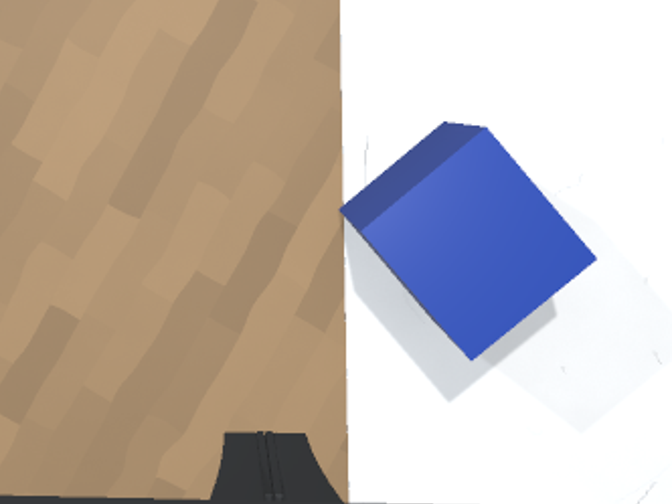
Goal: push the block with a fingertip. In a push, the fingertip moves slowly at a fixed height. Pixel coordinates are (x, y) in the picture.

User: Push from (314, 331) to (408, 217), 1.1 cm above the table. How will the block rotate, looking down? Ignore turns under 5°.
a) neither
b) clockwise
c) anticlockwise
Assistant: b
